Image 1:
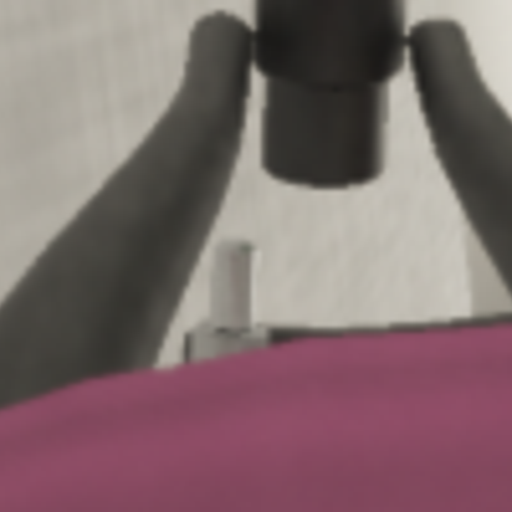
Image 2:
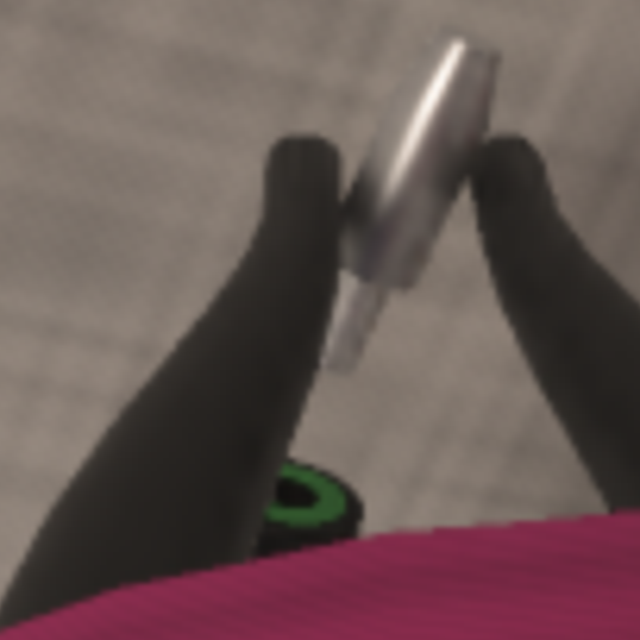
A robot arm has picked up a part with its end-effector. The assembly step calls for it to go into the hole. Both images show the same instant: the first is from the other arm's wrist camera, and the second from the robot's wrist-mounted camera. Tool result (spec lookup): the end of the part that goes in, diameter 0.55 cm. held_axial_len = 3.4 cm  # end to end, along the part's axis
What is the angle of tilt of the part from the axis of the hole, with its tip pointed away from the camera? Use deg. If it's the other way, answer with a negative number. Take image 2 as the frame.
-1
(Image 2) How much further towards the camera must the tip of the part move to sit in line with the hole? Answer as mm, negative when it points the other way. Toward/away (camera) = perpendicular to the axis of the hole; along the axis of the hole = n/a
10.0
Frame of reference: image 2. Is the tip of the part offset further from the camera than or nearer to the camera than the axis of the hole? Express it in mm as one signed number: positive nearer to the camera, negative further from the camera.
-10.0
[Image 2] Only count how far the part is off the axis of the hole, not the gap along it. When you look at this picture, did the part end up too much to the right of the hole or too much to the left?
right
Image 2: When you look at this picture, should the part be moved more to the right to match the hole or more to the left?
left
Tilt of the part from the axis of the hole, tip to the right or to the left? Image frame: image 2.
left
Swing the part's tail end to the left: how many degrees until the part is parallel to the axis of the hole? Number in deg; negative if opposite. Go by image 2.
11
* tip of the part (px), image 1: [235, 241]
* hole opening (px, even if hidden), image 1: [322, 169]
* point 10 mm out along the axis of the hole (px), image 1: [318, 248]
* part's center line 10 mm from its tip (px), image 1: [231, 322]
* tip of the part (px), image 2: [325, 365]
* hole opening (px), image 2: [285, 492]
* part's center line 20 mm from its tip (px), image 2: [409, 179]
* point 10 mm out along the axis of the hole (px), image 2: [307, 396]
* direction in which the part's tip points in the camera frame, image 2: [-0.38, 0.91, 0.17]
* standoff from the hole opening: 9.0 mm
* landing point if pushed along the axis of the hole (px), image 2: [307, 448]
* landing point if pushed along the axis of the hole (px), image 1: [238, 170]
